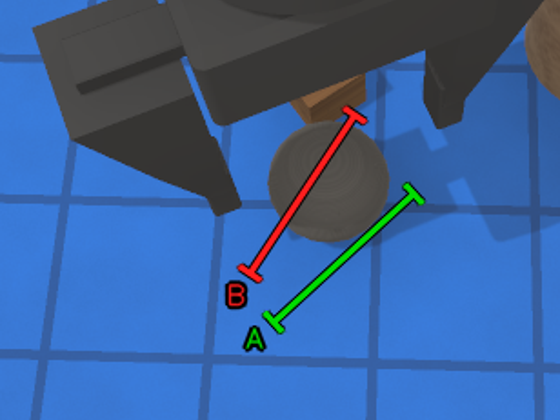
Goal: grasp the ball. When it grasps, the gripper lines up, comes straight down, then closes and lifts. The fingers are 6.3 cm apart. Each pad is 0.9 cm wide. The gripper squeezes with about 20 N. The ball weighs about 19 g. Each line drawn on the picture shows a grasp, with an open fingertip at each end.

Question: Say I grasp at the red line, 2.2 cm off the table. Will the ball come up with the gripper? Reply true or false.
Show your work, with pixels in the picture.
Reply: Open fingertips: [250, 273] and [354, 115]
Way in: clear.
The fingers overlap it by 1.7 cm from their tips.
Width at the pads: 3.8 cm
Once gripped, the pads press on it about 10° from head-on.
Weight: about 19 g
Center of mass: [328, 181], 0.4 cm horizontally from the middle of where it's gripped
The pads can hold that.
Answer: true
